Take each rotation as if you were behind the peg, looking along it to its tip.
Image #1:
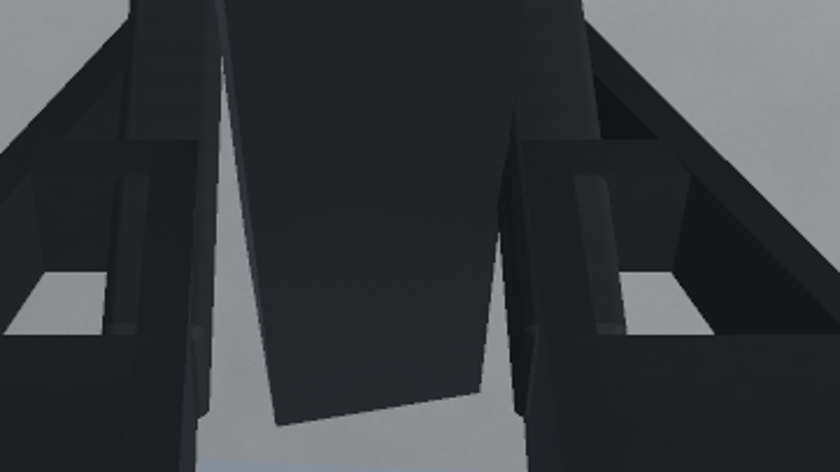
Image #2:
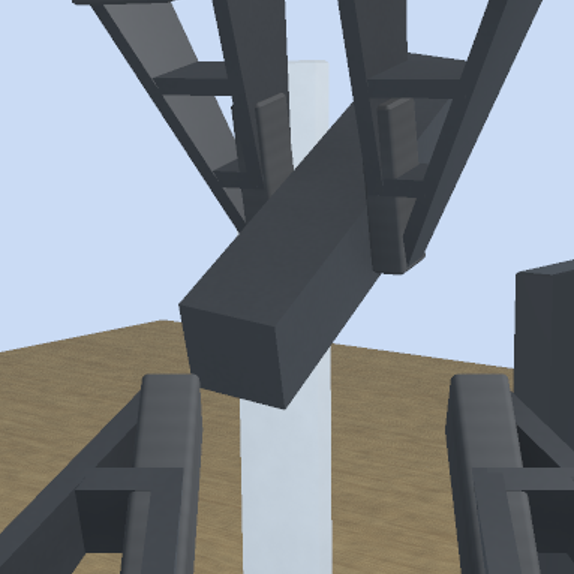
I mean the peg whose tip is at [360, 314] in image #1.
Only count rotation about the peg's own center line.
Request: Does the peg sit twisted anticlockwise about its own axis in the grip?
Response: Yes
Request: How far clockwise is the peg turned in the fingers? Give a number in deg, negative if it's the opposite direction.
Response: -9
